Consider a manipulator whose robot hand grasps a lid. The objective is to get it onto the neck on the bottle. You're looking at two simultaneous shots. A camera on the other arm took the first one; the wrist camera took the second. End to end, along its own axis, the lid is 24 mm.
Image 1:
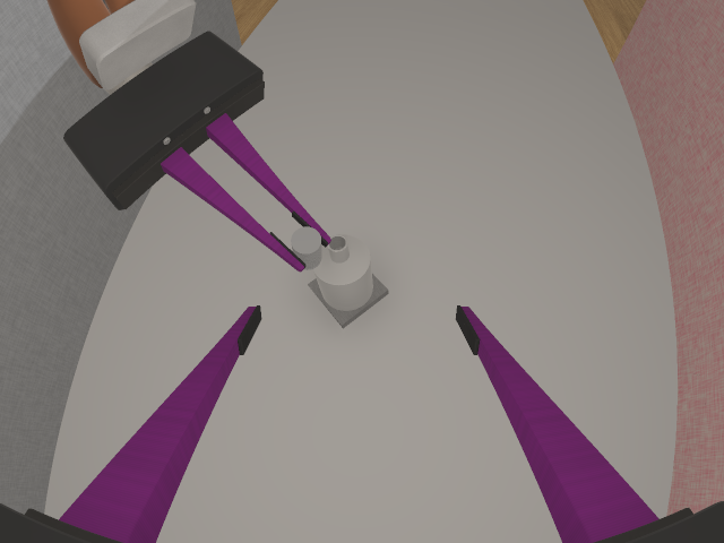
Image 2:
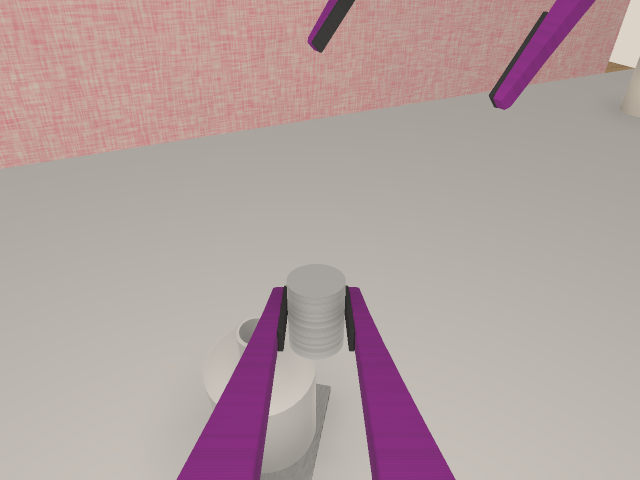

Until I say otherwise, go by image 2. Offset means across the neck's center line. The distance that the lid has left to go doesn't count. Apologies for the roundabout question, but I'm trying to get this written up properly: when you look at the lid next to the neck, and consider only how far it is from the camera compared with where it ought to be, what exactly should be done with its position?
Move it farther from the camera
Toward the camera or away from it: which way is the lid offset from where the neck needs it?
Toward
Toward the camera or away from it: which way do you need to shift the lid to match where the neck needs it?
Away
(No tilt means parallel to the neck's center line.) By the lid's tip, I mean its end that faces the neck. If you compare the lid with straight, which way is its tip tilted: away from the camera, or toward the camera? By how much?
Toward the camera, 11.3 degrees
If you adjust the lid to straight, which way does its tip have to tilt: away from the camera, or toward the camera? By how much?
Away from the camera, 11.3 degrees
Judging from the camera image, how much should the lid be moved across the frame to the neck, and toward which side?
20.2 mm toward the left
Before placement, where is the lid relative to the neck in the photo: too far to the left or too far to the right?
It's too far to the right.
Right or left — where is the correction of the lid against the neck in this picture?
Left
